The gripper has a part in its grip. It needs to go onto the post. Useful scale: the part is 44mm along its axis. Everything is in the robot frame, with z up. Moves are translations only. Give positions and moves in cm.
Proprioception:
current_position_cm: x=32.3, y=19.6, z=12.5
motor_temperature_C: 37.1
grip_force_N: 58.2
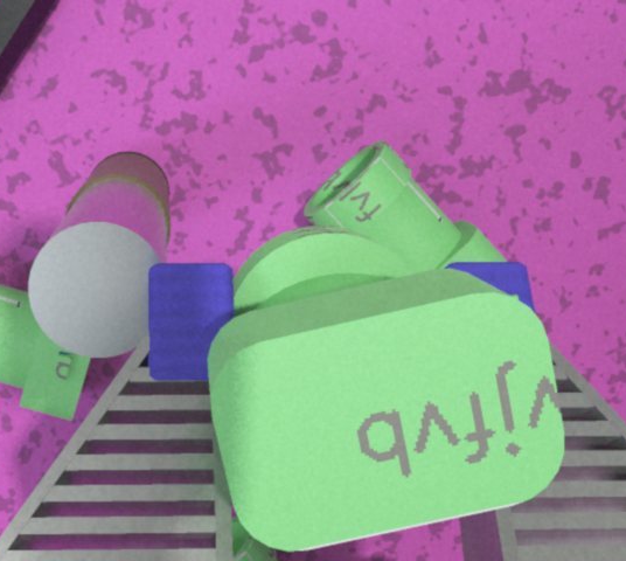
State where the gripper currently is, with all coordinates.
x=32.3, y=19.6, z=12.5
